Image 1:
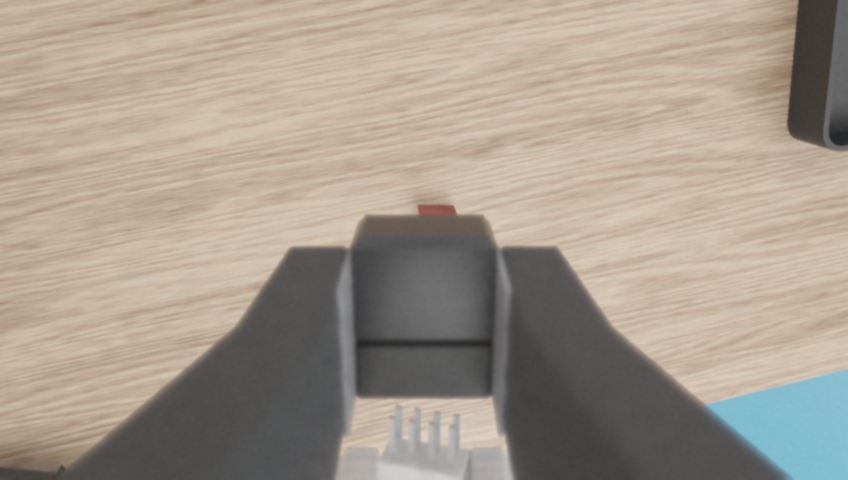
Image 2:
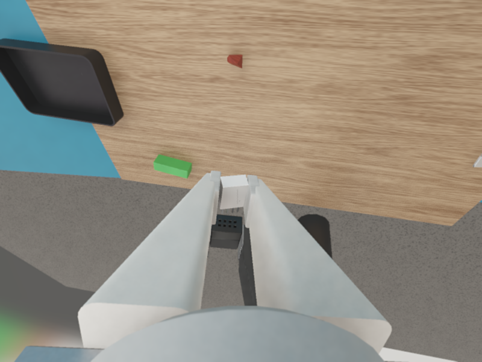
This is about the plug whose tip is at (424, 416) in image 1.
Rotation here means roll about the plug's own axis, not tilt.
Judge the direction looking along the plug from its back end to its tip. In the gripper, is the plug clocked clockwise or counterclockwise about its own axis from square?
Counterclockwise
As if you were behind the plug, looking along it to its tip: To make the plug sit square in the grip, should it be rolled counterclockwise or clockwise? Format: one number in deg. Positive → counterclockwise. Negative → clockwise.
-15
